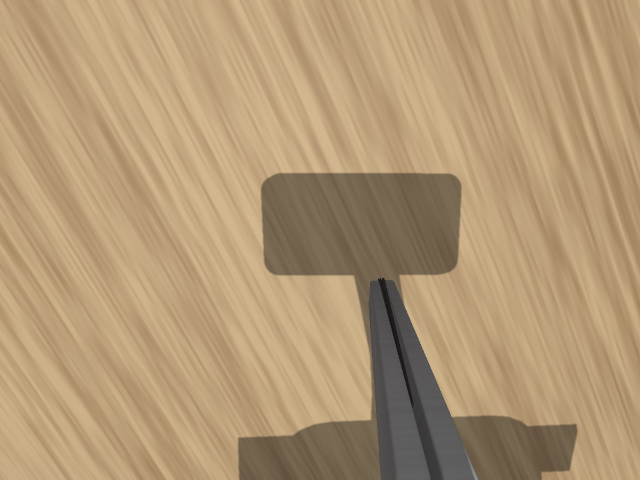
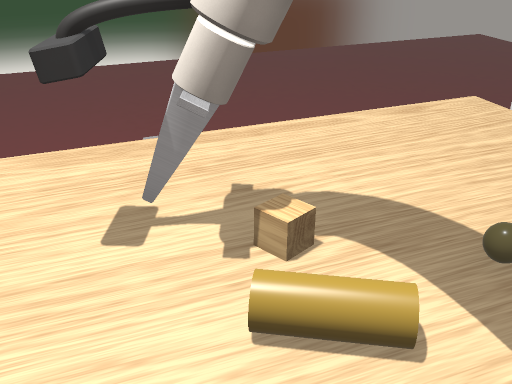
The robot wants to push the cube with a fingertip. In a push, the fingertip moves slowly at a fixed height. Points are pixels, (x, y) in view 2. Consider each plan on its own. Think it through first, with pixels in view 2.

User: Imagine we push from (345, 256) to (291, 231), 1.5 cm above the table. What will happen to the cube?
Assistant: Center of mass: (284, 226)
The line of the push goes through the center of mass.
That leaves almost no lever to turn it.
Answer: It slides along with almost no turn.

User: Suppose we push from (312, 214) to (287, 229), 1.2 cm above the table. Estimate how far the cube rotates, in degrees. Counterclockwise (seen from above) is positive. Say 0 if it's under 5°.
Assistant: Center of mass: (284, 226)
The line of the push goes through the center of mass.
That leaves almost no lever to turn it.
Answer: 0
